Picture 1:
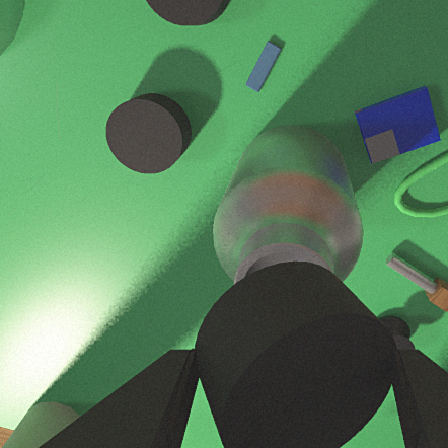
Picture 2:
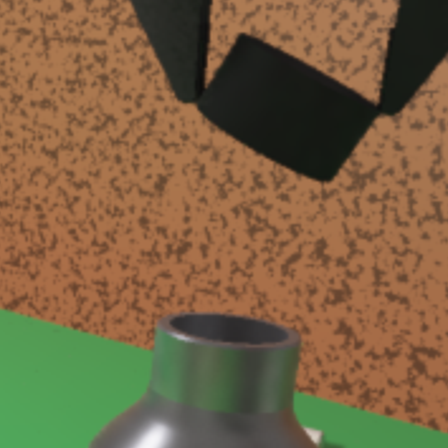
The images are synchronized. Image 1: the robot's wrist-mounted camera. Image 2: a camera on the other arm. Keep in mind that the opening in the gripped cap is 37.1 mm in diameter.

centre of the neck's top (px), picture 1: [284, 288]
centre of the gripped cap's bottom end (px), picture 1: [277, 333]
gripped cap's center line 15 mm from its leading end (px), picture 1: [303, 376]
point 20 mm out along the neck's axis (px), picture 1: [282, 324]
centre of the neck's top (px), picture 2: [228, 328]
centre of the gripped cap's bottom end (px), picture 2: [262, 142]
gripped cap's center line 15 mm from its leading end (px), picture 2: [296, 92]
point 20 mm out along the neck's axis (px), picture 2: [238, 253]
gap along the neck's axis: 47 mm
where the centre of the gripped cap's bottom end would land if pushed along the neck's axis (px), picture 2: [239, 314]
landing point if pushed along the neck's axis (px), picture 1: [284, 243]

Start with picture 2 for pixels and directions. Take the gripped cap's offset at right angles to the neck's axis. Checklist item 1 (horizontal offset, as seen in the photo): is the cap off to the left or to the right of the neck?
Right

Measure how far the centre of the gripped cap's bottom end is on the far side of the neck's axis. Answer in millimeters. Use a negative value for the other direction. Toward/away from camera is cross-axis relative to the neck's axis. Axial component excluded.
+18

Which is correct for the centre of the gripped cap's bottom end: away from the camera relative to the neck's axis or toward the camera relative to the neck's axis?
away

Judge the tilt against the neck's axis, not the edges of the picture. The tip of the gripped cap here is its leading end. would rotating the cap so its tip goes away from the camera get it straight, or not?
no

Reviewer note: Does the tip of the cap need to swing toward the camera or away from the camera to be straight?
The tip needs to swing 5° toward the camera.

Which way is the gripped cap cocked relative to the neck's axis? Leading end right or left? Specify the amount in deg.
25 degrees left

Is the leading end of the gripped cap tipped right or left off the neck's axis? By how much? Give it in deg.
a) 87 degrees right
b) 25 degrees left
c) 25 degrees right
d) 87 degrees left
b
